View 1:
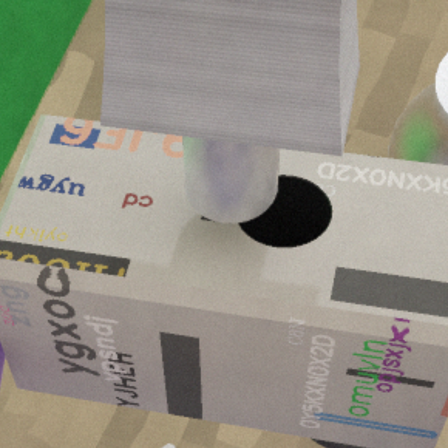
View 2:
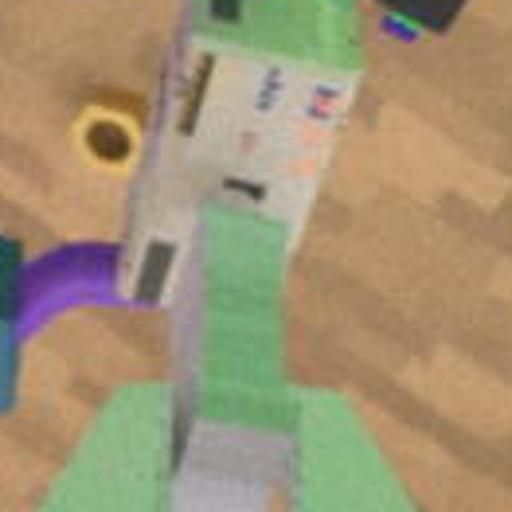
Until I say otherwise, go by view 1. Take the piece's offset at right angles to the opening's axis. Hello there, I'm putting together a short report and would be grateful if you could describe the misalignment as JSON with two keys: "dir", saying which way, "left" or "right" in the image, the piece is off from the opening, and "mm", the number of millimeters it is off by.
{"dir": "left", "mm": 4}
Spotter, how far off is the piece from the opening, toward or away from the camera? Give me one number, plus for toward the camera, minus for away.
+1 mm
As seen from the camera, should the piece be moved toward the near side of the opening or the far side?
far
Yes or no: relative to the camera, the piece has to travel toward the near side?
No
